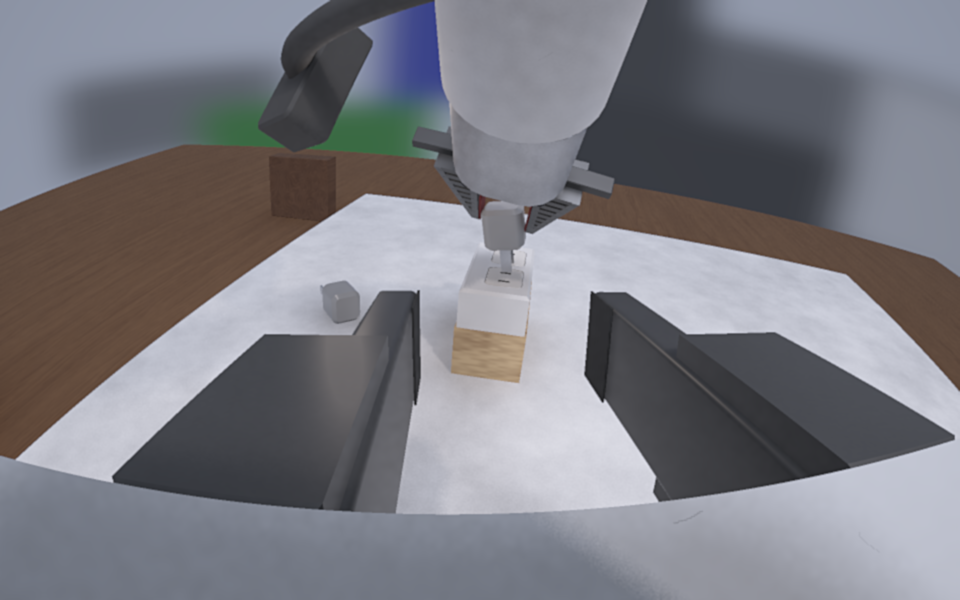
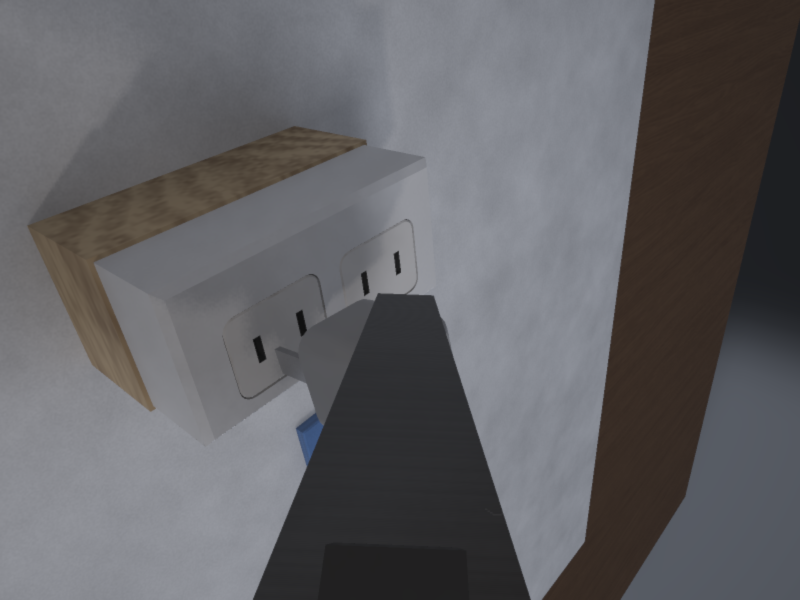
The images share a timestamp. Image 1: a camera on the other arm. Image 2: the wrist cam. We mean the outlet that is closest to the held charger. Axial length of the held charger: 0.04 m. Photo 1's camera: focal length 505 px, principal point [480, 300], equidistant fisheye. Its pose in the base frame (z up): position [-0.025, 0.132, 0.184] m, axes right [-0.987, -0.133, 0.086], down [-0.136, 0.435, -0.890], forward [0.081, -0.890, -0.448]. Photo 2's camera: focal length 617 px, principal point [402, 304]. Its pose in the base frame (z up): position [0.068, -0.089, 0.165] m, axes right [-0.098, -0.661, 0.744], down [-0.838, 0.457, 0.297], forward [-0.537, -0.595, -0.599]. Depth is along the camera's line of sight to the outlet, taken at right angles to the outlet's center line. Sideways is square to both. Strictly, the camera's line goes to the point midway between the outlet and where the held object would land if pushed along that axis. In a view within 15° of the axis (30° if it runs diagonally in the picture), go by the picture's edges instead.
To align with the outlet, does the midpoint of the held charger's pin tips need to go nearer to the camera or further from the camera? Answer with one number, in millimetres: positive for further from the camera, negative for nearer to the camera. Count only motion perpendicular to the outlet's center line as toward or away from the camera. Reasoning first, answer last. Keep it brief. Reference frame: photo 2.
Photo 2: tip at [302, 346], outlet at [281, 336]
Photo 1: tip at [508, 267], outlet at [504, 277]
Let g be the gap along the axis, d the offset away from photo 2's camera, and s the offset downward in photo 2
s ≈ -0.1 mm
In photo 2 it looks 5.5 mm out along the axis: 0.7 g + 0.72 d = 5.5
In photo 1 it looks 1.4 mm across the axis (right is positive): 0.81 d + 0.59 s = 1.4
Solving: g = 6.0 mm, d = 1.8 mm
Answer: -1.8

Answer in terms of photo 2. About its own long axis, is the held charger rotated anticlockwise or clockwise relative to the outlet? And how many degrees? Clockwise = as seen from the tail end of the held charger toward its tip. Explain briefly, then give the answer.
Across its tip, its midline runs from [298, 334] to [306, 358]
Matched to the outlet, that would run from [298, 335] to [306, 358]
So it's rolled about 2° clockwise
Answer: Clockwise, 2 degrees

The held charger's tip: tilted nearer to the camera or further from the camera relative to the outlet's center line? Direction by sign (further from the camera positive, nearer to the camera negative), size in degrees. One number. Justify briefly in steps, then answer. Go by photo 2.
If it were straight, the held charger would be seen about 46° from end-on
It's seen about 37° from end-on
Its tail end leans 46 - 37 = 9° nearer to the camera, so its tip points further from the camera
Answer: 9
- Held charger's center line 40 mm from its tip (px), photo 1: [502, 205]
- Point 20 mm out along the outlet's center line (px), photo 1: [508, 246]
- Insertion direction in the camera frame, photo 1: [-0.09, 0.89, 0.45]
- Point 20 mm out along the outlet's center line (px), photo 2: [339, 366]
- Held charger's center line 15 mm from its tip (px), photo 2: [342, 360]
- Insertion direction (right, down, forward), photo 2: [-0.74, -0.30, 0.60]
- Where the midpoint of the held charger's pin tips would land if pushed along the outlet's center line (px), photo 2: [286, 338]
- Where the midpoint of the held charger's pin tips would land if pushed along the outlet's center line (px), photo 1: [507, 276]
